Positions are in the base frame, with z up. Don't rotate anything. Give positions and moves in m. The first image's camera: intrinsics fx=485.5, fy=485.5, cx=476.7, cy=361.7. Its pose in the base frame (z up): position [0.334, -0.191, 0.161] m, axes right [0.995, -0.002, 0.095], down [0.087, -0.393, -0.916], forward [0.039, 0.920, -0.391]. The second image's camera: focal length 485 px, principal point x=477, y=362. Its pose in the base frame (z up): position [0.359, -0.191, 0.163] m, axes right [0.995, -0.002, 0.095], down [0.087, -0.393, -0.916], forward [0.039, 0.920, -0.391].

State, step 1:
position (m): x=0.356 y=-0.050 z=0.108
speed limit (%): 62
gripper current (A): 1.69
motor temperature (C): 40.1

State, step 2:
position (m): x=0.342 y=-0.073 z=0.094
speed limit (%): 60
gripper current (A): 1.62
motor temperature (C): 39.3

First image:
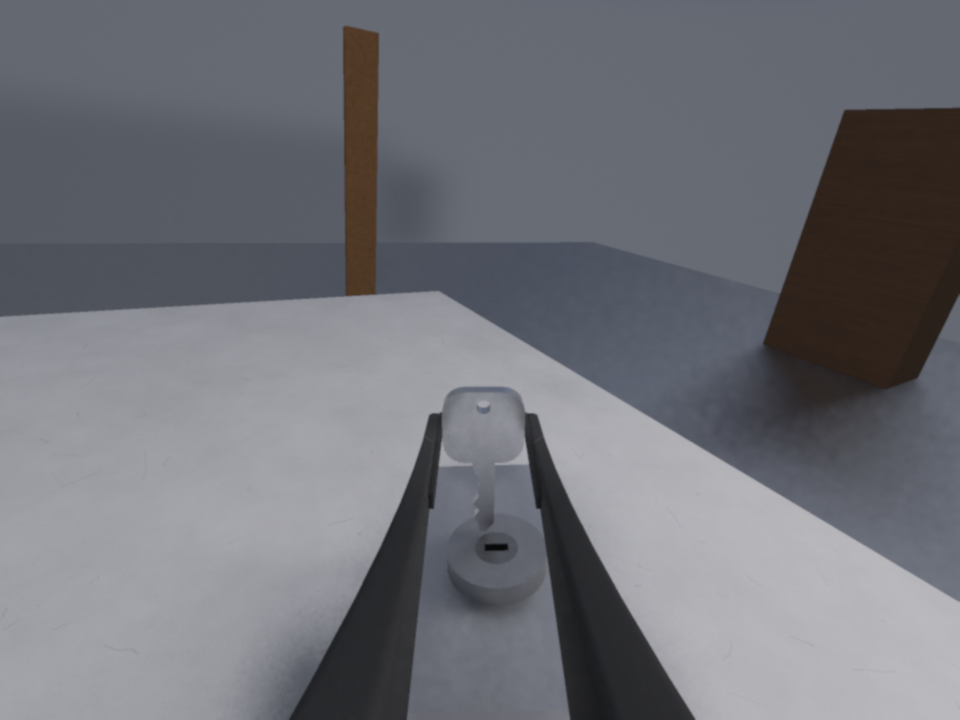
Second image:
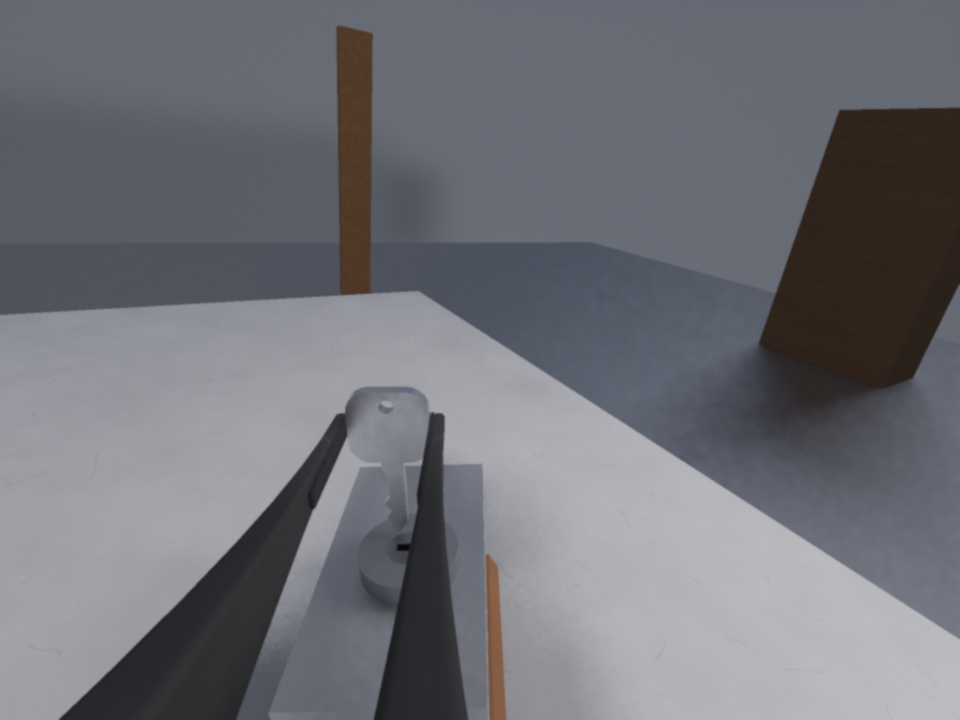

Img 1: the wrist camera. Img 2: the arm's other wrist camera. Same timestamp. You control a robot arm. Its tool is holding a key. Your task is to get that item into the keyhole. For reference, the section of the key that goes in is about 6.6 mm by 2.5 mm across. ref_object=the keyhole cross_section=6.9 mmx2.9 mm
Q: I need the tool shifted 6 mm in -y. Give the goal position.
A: x=0.342 y=-0.079 z=0.094
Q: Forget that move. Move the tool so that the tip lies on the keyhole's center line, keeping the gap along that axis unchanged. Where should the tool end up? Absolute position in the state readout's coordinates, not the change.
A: x=0.346 y=-0.079 z=0.094
